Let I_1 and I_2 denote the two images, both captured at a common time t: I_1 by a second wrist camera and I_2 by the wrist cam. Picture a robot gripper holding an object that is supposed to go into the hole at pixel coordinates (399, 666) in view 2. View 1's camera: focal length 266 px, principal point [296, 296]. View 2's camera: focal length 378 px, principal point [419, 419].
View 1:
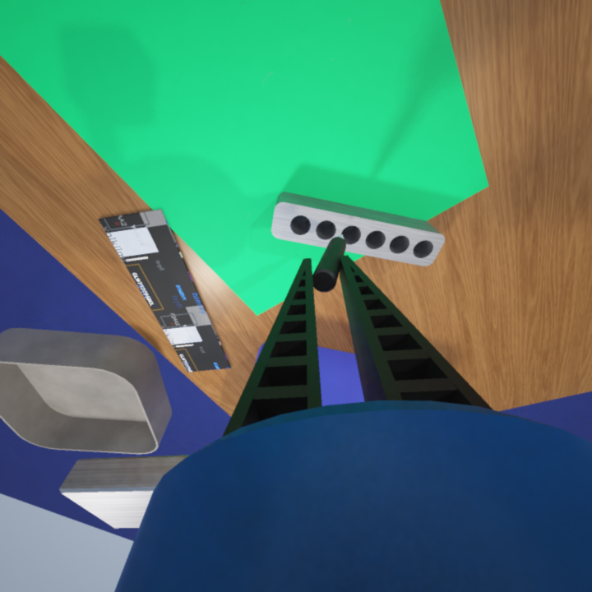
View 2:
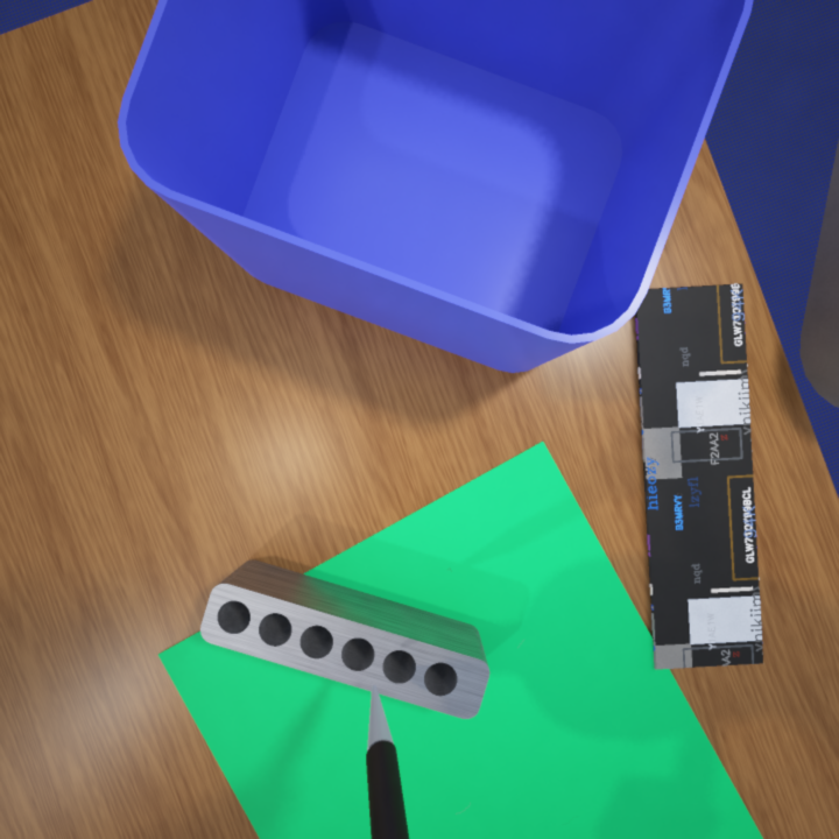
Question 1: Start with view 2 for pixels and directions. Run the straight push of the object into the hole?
No. Swing the object's back end 13° left and 9° closer to the camera, pivoting on its tip. Shift the object 9.6 mm right. Then guide it straight in.
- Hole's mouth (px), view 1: [325, 230]
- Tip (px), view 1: [341, 235]
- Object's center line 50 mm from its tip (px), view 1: [333, 256]
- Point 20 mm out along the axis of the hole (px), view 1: [328, 241]
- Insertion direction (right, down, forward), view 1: [0.01, -0.57, 0.82]
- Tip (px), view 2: [374, 687]
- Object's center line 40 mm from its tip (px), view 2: [386, 798]
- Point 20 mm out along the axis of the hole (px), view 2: [396, 700]
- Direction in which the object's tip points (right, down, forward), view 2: [-0.21, -0.18, 0.96]
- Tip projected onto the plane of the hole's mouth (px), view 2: [377, 667]
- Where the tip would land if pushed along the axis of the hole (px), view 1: [339, 229]
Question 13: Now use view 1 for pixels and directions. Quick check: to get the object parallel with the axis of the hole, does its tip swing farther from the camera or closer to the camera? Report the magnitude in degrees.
Closer, 13°
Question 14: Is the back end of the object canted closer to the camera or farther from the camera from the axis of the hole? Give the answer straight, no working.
Closer
